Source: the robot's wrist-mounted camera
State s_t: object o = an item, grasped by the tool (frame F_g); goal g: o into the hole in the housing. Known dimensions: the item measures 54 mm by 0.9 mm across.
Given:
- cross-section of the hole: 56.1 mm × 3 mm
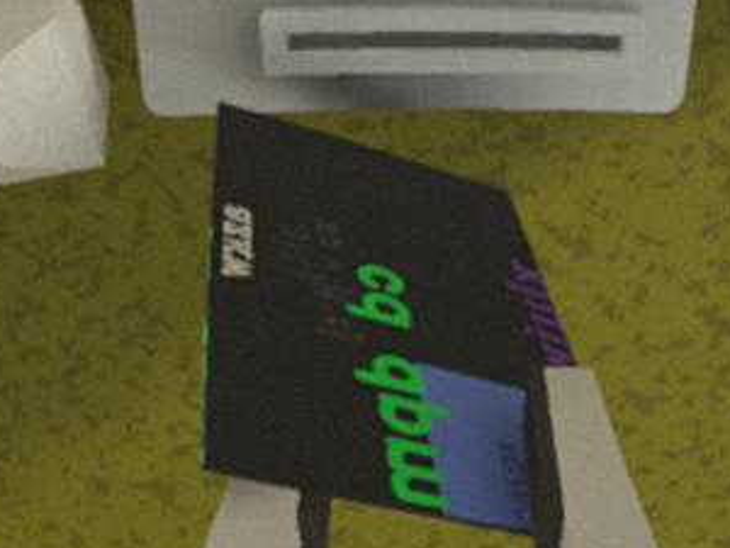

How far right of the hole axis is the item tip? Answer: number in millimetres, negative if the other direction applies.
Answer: -16.3
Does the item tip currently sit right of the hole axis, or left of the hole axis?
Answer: Left
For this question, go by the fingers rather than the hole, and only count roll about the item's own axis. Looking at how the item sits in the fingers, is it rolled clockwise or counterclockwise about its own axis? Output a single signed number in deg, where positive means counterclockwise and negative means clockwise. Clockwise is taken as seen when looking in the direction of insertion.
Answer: -24
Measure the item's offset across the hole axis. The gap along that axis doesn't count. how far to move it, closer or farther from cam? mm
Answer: closer, 16.9 mm
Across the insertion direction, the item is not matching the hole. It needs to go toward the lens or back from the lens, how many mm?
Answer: Toward the lens, 16.9 mm.
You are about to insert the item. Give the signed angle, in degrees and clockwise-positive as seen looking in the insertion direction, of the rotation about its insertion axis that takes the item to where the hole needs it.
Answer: -23°
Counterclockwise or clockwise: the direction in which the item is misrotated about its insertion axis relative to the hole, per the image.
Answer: clockwise
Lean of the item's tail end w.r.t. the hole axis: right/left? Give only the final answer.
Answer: Right
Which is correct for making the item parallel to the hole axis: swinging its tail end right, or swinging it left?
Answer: Left
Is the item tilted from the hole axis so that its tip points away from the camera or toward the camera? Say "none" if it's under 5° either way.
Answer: none
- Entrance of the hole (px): (455, 41)
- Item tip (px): (368, 147)
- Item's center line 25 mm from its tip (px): (383, 223)
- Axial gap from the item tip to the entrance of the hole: 2.8 mm
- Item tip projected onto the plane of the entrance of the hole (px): (368, 140)
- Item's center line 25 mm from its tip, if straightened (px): (368, 217)
